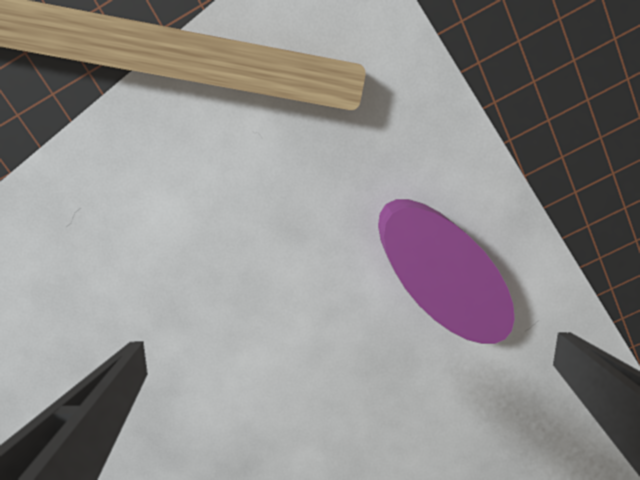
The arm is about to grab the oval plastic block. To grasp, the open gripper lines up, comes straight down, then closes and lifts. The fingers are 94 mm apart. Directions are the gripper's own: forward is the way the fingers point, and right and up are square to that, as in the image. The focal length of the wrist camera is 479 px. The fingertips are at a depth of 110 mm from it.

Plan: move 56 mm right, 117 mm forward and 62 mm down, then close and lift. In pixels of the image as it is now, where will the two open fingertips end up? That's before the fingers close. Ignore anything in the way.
(346, 341) and (531, 337)

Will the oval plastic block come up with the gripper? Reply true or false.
false

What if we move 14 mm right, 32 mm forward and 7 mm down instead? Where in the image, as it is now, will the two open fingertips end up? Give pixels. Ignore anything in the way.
(231, 322) and (545, 315)

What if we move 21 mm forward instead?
(170, 317) and (517, 310)

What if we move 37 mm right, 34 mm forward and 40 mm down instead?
(310, 409) and (599, 401)

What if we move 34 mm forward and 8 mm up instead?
(179, 270) and (501, 265)

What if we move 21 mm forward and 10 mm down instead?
(174, 348) and (512, 341)
